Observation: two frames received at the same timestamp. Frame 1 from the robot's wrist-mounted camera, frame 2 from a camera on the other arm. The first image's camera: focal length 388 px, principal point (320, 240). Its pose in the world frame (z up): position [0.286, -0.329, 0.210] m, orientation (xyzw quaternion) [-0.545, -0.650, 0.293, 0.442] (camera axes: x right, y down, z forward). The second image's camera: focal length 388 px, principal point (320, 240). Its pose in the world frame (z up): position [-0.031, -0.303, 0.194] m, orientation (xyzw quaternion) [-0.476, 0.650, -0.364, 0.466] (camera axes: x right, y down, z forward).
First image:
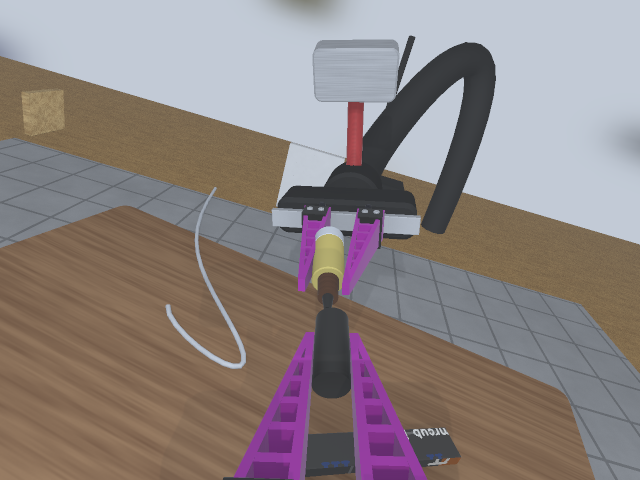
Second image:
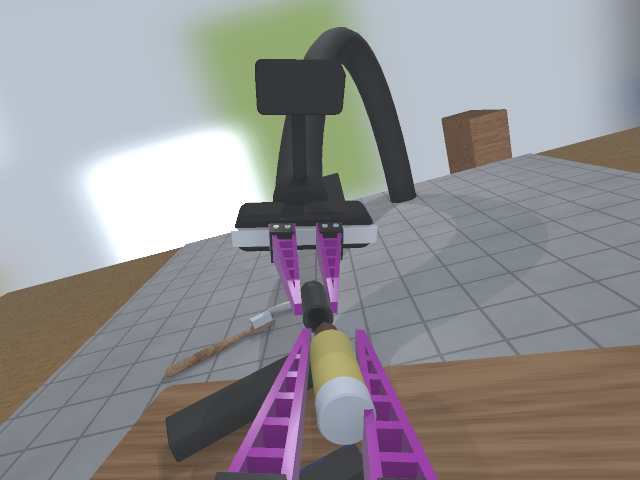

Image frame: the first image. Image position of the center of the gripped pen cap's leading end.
(332, 319)
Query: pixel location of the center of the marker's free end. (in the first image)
(327, 309)
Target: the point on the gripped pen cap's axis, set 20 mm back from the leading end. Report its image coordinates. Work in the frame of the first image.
(331, 352)
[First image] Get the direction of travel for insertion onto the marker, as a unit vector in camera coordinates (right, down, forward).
[0.03, -0.51, 0.86]
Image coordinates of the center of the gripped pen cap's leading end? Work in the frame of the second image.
(318, 319)
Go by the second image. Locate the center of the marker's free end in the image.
(324, 325)
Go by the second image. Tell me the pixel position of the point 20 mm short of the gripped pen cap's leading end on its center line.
(315, 304)
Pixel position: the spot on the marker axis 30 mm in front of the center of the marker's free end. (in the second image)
(318, 301)
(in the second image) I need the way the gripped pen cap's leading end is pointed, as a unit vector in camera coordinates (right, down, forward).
[0.09, 0.22, -0.97]
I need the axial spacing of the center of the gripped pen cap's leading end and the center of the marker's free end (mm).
7.0 mm
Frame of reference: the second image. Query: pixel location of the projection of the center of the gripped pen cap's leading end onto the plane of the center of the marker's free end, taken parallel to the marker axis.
(319, 325)
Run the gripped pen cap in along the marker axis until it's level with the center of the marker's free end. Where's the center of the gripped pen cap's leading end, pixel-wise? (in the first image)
(332, 309)
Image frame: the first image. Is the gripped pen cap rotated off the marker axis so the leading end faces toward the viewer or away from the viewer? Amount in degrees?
0 deg
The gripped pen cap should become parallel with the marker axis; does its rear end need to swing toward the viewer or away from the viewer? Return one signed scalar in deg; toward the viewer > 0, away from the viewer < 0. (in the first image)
0
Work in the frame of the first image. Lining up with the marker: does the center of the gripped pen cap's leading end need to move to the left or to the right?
Left
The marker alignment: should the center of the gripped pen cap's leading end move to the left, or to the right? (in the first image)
Left
